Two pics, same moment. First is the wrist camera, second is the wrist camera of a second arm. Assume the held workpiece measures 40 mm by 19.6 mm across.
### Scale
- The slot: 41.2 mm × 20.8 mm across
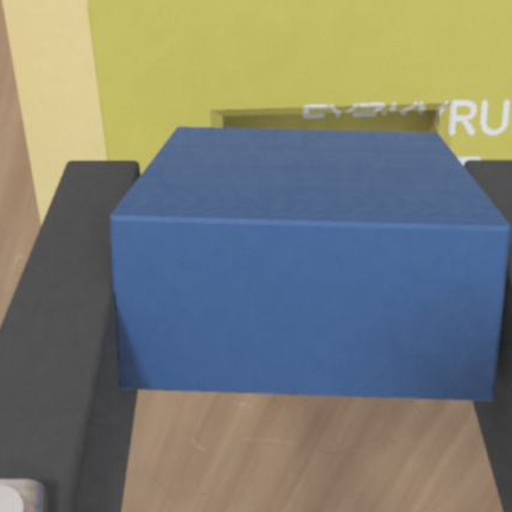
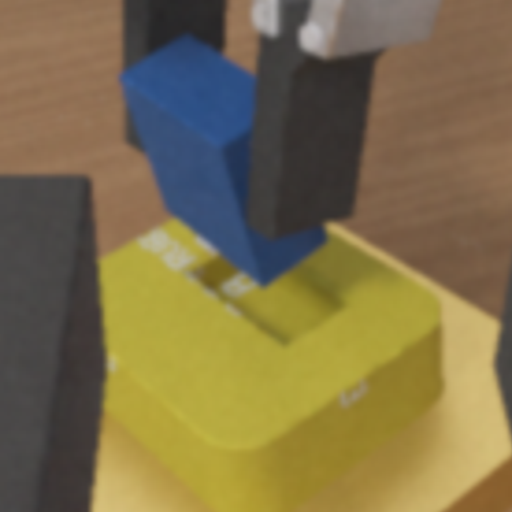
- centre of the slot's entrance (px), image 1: (331, 167)
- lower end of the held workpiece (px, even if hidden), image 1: (305, 189)
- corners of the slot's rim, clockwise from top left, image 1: (221, 119), (442, 113), (436, 212), (227, 218)
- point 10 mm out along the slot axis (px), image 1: (335, 190)
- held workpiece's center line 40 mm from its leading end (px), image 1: (306, 300)
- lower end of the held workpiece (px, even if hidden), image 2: (245, 226)
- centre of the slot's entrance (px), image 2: (264, 282)
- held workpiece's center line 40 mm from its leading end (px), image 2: (205, 95)
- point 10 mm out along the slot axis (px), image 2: (260, 251)
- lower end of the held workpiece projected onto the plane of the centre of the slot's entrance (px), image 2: (256, 306)
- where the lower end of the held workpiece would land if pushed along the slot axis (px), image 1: (300, 132)
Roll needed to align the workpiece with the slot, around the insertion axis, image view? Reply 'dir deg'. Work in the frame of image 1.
ccw 2.6
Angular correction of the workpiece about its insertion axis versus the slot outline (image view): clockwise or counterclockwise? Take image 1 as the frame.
counterclockwise
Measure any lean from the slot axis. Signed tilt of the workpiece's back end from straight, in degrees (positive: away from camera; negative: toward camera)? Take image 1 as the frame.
-8.9°
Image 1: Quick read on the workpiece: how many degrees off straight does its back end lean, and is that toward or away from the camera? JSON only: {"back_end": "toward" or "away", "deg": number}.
{"back_end": "toward", "deg": 8.9}
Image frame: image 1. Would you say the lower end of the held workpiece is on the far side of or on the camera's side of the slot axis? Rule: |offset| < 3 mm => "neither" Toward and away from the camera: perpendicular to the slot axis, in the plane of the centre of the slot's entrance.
camera's side
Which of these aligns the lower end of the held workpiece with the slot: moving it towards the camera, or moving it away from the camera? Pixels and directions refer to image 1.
away
